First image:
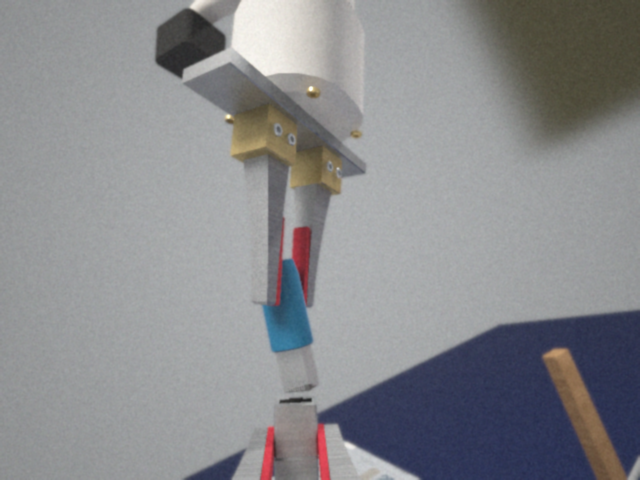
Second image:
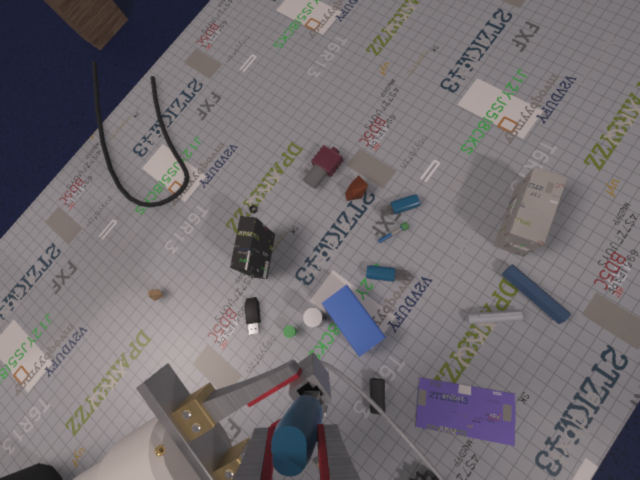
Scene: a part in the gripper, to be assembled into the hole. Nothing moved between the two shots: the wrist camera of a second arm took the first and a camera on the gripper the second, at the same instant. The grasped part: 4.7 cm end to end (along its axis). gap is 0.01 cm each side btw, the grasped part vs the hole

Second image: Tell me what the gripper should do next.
Swing the part's back end 9 degrees to the right and 8 degrees away from the viewer, pivoting on its tip. Twist it 34 degrees anticlockwise, as seen from its back end. Move the part 1.3 mm to the left and 1.9 mm toward the viewer. Then push it straight in.
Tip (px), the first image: (301, 388)
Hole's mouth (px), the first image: (295, 400)
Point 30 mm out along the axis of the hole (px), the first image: (294, 316)
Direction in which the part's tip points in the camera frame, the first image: [0.23, 0.96, -0.15]
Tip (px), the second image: (312, 404)
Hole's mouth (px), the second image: (309, 396)
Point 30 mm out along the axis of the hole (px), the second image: (308, 431)
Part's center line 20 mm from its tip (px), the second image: (304, 420)
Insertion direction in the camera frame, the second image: [-0.01, 0.01, 1.00]
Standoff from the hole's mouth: 4.0 mm
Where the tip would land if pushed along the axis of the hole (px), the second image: (312, 400)
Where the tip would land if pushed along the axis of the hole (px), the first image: (302, 400)

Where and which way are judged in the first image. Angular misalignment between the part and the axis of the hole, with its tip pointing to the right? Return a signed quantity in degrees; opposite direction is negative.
12

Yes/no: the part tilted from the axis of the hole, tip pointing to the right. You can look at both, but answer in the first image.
Yes

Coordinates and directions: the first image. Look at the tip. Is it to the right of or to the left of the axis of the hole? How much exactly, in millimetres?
2.3 mm right

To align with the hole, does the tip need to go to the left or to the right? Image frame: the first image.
Left
